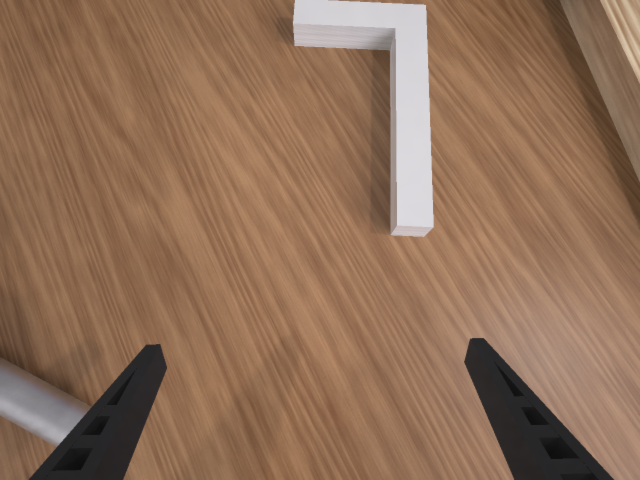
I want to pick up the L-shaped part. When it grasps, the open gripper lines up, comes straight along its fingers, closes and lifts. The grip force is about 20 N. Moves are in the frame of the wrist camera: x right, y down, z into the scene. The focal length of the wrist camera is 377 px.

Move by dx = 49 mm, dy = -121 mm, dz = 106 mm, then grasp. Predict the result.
It's held firmly, and lifts cleanly.

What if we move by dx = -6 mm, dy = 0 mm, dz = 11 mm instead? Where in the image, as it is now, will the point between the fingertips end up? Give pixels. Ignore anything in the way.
(297, 342)

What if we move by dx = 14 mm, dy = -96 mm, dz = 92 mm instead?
(344, 112)

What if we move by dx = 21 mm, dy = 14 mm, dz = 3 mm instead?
(389, 399)

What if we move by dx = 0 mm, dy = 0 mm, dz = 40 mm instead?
(317, 321)

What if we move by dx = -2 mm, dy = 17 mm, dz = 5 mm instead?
(310, 409)

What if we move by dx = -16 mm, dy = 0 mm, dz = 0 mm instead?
(258, 353)
